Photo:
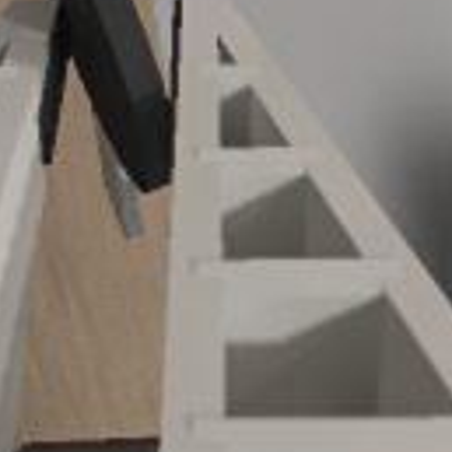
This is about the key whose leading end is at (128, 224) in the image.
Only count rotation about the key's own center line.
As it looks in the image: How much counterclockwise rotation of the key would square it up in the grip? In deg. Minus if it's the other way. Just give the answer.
-24

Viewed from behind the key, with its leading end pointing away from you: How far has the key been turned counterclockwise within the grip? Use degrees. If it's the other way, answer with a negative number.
24

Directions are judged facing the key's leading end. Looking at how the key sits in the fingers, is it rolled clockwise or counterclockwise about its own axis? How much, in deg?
Clockwise, 24 degrees

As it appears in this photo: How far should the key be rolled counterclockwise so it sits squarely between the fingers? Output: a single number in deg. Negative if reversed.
-24
